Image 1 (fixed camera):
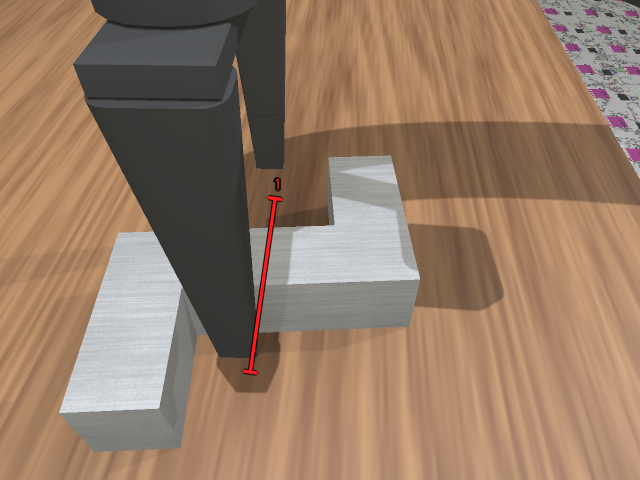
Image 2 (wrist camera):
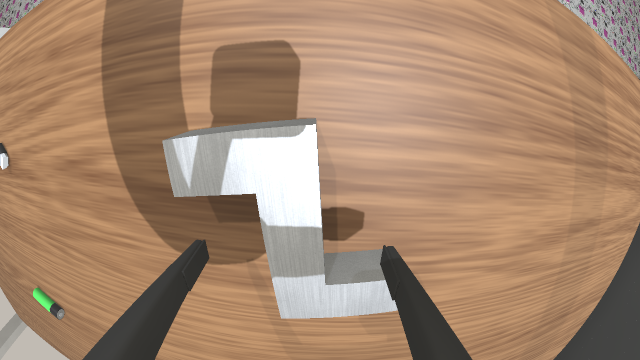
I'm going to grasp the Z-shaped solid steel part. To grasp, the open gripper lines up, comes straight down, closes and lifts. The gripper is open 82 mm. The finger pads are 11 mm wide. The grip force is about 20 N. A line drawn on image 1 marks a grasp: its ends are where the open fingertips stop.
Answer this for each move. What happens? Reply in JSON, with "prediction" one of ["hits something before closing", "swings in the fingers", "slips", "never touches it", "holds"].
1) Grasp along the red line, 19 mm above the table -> {"prediction": "holds"}
